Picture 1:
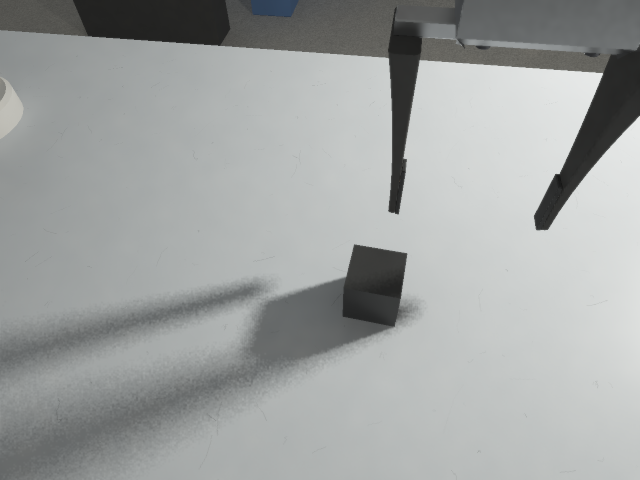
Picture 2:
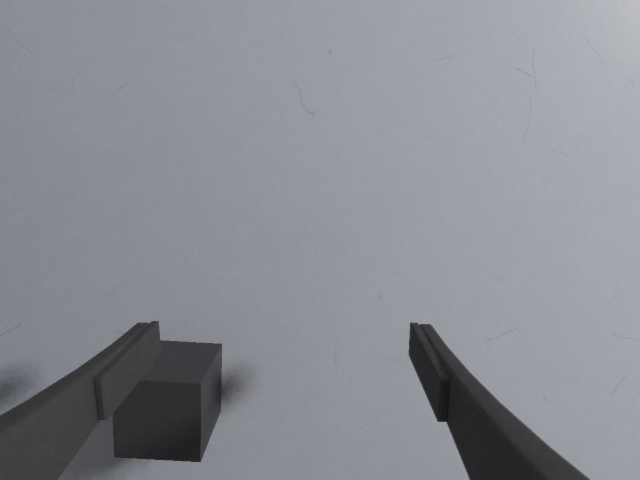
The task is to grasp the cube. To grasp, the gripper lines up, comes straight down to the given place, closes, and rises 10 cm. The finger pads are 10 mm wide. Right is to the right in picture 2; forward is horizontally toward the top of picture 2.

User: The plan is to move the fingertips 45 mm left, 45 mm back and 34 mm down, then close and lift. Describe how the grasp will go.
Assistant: It's held firmly, and lifts cleanly.
